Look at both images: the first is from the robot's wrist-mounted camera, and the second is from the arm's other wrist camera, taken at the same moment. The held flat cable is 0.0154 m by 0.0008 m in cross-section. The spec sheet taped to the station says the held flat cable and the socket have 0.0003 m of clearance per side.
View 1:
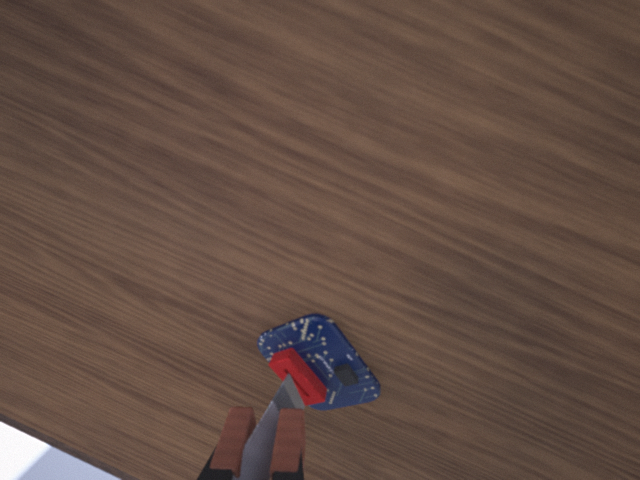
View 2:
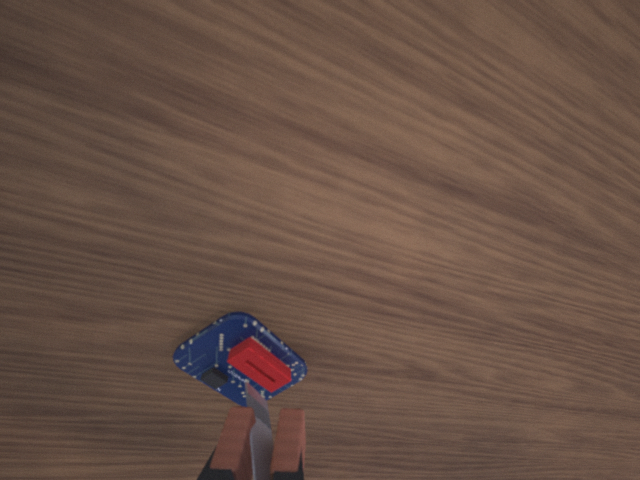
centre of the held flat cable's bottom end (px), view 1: (296, 390)
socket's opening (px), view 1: (296, 384)
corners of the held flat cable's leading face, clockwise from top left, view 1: (287, 373), (289, 373), (305, 406), (303, 405)
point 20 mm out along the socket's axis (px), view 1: (278, 445)
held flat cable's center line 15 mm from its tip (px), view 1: (272, 434)
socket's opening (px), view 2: (260, 372)
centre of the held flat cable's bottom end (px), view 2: (256, 392)
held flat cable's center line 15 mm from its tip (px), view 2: (262, 438)
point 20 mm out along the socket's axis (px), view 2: (255, 433)
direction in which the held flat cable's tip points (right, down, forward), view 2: [-0.34, -0.41, 0.85]
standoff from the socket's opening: 4.8 mm
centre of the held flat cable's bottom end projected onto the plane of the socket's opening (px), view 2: (257, 379)
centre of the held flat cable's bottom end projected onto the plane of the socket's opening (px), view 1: (300, 377)
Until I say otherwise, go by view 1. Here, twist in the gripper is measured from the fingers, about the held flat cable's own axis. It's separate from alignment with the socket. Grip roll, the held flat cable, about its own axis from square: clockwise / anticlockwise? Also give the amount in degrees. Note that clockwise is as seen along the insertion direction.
21° anticlockwise
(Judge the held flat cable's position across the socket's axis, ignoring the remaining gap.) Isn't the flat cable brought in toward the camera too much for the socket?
Yes
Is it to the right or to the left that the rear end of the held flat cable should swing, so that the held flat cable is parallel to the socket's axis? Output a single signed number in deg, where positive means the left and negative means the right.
-12
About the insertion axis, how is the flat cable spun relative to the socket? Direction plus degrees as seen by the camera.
CW 13°
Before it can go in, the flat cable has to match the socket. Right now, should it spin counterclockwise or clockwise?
counterclockwise
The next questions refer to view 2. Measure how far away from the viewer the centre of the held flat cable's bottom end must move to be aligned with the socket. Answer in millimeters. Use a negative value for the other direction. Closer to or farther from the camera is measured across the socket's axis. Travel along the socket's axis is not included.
-4.2
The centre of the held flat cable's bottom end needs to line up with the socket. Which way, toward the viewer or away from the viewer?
toward
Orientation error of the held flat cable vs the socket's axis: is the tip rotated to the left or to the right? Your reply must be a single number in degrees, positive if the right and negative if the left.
-12
